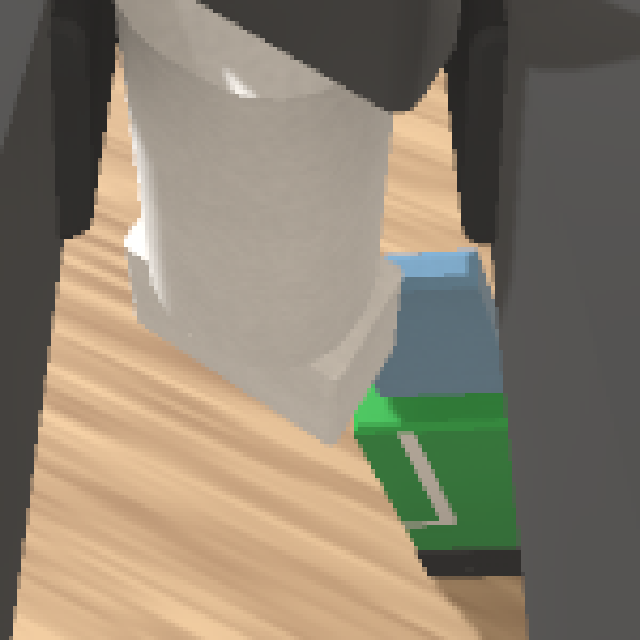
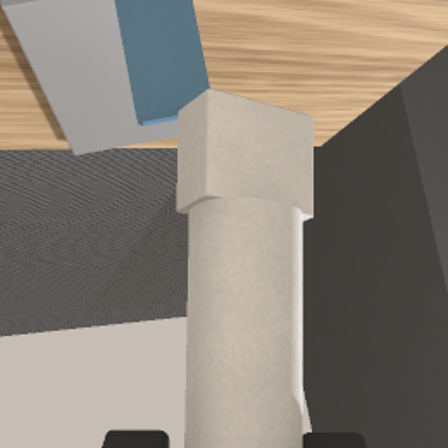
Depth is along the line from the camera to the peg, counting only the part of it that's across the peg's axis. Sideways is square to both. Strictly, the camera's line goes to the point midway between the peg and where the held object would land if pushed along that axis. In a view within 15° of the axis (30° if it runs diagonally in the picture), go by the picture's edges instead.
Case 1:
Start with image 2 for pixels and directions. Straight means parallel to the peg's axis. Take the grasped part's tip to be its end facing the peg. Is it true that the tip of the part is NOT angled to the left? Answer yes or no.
yes
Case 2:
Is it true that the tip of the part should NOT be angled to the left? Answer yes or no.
no
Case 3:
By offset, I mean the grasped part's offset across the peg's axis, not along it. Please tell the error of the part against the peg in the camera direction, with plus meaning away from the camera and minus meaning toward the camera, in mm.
-5 mm
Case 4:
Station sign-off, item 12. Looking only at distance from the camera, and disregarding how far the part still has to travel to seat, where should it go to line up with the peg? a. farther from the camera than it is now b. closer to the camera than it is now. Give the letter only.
a
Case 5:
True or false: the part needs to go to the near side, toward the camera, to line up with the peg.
False
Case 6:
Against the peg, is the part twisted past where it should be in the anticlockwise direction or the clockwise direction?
clockwise
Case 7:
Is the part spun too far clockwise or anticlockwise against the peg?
clockwise
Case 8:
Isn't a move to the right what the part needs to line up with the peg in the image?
No
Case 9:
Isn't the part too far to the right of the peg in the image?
Yes
